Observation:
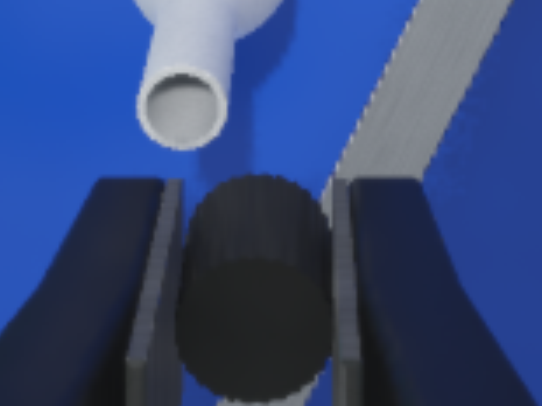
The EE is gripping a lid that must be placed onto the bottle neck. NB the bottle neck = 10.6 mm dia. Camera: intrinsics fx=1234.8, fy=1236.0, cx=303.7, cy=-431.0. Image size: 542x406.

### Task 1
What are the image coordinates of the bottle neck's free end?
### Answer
(182, 108)
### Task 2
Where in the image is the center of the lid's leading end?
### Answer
(259, 240)
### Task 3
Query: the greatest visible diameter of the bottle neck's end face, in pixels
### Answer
90
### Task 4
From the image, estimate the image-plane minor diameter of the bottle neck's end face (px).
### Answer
84
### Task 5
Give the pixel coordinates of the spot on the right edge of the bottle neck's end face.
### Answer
(227, 113)
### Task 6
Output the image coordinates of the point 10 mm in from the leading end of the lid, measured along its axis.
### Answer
(255, 308)
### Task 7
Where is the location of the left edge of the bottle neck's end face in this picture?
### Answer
(137, 103)
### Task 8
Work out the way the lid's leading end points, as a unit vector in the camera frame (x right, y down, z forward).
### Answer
[0.00, -0.12, 0.99]
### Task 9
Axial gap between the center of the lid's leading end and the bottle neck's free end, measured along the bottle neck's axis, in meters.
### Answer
0.014 m
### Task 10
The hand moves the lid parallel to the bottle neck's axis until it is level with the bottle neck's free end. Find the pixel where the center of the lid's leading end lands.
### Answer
(263, 160)
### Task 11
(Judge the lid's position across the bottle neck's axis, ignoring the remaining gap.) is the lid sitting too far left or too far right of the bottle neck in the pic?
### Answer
too far right
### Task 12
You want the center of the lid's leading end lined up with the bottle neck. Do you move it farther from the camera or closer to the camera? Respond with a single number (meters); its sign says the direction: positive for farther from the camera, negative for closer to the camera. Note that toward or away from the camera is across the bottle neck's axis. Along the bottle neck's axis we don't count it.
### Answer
-0.005
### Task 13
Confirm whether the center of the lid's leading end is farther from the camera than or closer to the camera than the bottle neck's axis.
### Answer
Farther
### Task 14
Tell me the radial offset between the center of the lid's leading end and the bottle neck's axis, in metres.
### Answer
0.011
